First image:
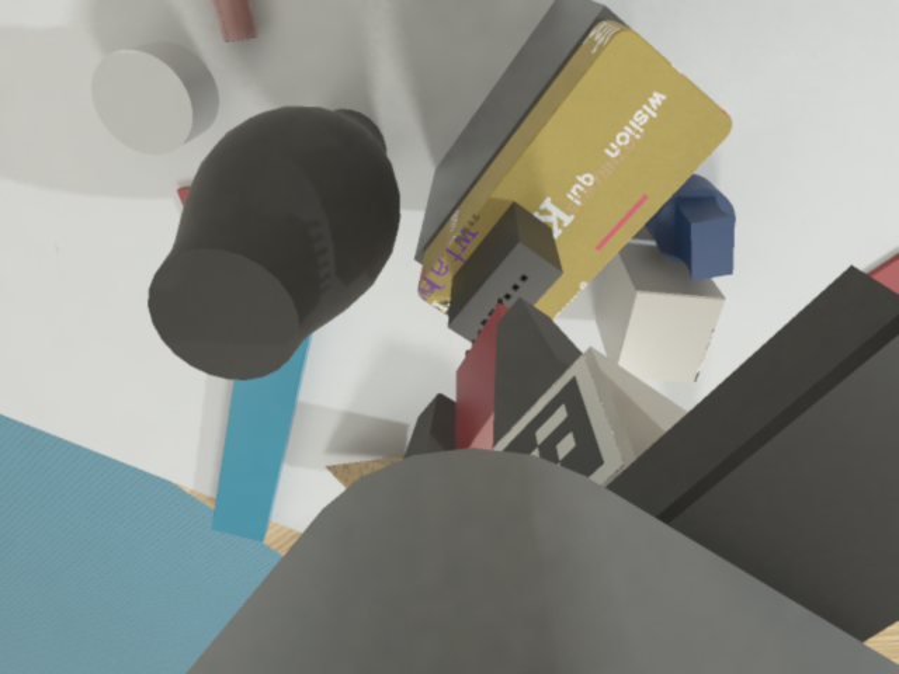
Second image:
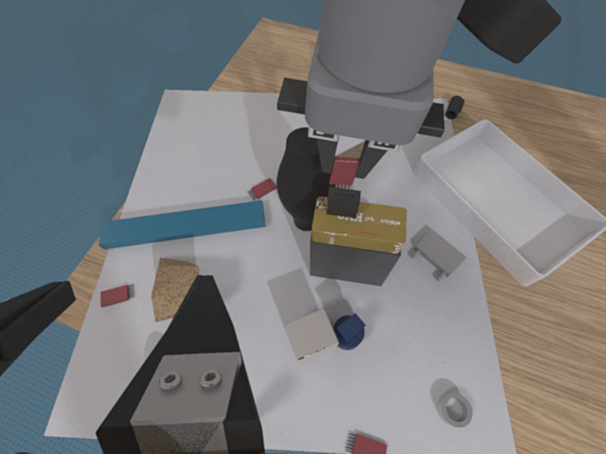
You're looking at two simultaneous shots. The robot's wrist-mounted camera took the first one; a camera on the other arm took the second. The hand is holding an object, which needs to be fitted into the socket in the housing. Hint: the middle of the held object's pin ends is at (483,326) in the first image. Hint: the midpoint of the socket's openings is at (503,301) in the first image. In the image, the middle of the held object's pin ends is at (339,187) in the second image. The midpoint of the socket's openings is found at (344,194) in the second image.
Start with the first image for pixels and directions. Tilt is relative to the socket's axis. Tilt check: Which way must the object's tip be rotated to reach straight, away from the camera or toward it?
The tip must be rotated 3° toward the camera.
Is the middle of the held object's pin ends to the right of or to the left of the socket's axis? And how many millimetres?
4.1 mm left
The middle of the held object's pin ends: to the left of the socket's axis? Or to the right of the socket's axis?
left
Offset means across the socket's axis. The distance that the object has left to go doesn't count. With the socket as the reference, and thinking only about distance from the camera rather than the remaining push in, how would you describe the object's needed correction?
Closer to the camera
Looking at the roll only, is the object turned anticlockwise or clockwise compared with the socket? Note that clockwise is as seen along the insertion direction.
anticlockwise
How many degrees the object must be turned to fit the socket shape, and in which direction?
8° clockwise
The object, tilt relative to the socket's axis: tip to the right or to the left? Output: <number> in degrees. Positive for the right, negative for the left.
-2
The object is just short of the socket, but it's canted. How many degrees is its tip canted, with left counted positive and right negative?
+2°
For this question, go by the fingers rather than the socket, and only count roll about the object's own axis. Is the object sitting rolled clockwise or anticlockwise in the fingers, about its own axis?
anticlockwise
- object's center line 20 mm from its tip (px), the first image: (488,381)
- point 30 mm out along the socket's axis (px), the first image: (508,391)
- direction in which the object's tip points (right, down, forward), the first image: [0.01, -0.47, 0.88]
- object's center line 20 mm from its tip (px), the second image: (344,171)
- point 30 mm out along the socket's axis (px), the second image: (348,170)
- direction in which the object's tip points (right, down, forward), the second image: [-0.07, 0.45, 0.89]
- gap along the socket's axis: 5.8 mm
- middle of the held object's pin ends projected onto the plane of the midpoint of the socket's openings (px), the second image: (339,191)
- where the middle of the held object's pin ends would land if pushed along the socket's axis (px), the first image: (483,311)
